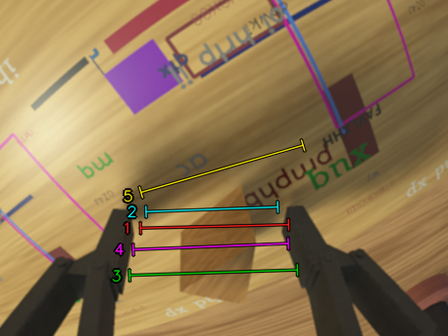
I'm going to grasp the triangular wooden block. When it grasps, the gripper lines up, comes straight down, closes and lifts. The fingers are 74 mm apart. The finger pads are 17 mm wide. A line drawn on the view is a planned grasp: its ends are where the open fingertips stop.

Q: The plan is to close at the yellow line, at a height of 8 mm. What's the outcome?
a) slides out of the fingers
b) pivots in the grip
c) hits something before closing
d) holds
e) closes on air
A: e
